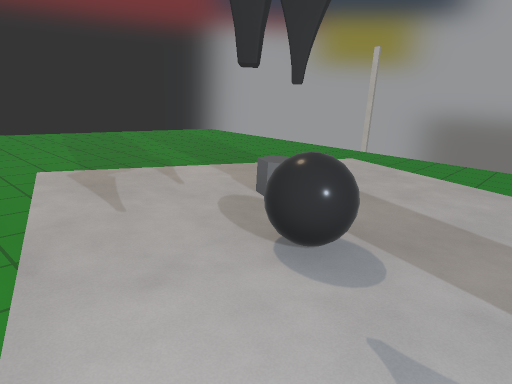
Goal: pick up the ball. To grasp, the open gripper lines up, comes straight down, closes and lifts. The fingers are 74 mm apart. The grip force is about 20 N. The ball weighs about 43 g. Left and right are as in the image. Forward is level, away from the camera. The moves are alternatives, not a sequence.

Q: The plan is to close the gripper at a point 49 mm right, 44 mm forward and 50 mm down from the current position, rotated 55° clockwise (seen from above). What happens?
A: A finger catches its edge, and pushes it aside.

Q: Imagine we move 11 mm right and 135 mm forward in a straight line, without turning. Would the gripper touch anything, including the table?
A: No.

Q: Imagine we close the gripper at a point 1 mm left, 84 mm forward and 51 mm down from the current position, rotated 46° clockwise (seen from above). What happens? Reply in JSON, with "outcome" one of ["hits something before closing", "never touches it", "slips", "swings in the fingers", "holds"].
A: {"outcome": "never touches it"}

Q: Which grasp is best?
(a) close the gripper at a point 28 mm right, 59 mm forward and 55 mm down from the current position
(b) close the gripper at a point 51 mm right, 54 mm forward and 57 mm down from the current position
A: (a)
